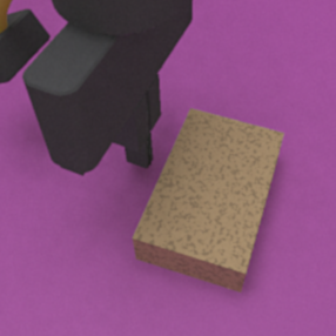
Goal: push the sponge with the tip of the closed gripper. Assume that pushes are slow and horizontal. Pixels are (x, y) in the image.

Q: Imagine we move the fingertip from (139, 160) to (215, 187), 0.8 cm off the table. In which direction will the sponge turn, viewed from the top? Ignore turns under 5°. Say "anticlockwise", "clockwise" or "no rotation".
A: clockwise
